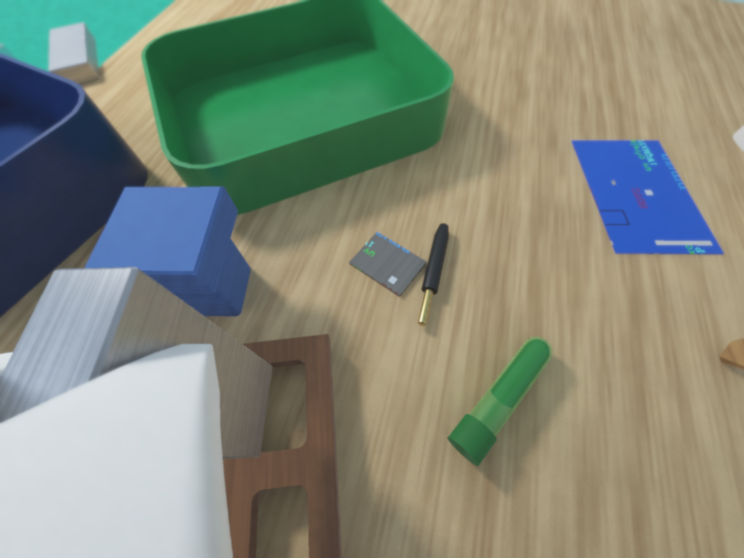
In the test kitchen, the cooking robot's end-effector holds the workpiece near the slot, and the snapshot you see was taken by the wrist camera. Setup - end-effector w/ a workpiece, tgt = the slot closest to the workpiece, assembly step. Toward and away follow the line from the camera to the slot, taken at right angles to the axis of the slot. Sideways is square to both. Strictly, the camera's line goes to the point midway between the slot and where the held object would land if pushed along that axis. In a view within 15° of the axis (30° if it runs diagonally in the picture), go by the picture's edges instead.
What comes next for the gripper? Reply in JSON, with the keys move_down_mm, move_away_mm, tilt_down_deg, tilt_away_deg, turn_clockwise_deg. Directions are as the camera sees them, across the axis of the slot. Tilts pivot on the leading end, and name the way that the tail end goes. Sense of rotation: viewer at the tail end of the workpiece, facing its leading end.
{"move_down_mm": -6.0, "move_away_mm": -1.4, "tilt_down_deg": -1, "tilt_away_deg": -1, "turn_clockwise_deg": -6}
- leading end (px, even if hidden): (246, 408)
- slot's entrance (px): (281, 403)
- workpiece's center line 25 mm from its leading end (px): (206, 397)
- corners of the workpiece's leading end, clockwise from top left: (234, 367), (270, 367), (259, 454), (218, 455)
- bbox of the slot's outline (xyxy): [254, 358, 307, 453]
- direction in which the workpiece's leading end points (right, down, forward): [0.05, 0.46, 0.88]
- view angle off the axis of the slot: 17.4°
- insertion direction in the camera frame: [0.02, 0.48, 0.88]
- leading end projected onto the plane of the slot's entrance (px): (270, 417)
